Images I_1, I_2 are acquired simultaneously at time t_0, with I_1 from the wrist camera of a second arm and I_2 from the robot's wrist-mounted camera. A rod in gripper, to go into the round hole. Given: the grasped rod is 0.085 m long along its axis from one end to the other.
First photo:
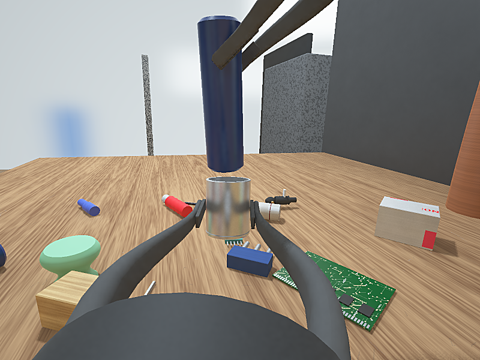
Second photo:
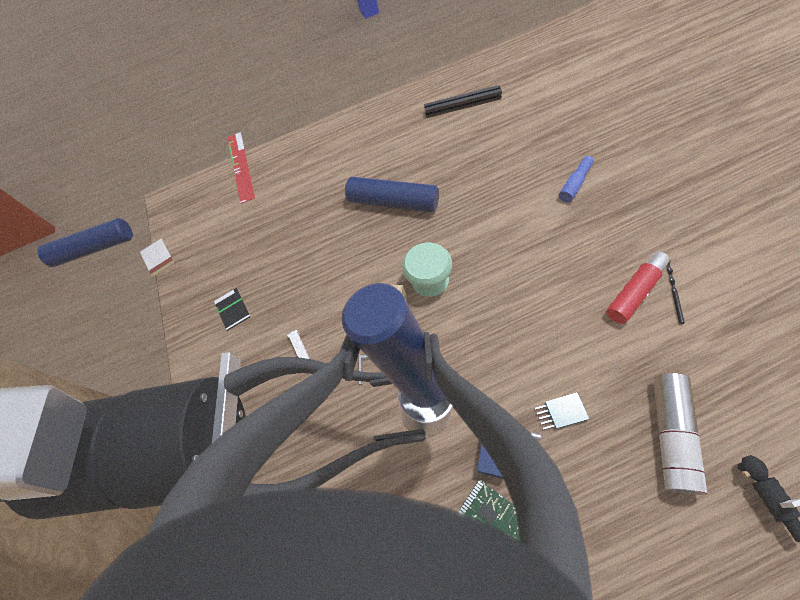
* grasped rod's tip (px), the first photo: [225, 167]
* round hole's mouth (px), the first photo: [228, 179]
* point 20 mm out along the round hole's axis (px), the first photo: [228, 149]
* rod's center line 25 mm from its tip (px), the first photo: [224, 130]
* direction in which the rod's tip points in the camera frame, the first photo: [0.02, 0.93, 0.36]
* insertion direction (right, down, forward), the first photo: [-0.02, 0.99, 0.13]
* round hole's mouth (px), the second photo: [426, 393]
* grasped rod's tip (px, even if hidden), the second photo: [426, 385]
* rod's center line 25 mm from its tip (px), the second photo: [414, 369]
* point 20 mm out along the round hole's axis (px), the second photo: [427, 381]
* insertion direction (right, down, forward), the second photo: [0.03, 0.48, 0.87]
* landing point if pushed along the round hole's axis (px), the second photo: [426, 390]
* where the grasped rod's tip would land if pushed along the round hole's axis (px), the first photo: [225, 178]

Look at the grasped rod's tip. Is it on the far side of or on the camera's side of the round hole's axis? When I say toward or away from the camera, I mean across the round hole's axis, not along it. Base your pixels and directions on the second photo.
far side

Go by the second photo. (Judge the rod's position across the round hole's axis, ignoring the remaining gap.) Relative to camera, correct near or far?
Near

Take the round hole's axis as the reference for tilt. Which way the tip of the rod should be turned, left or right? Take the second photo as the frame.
It should be turned to the left.

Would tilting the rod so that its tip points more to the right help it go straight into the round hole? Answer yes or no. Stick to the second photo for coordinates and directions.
no
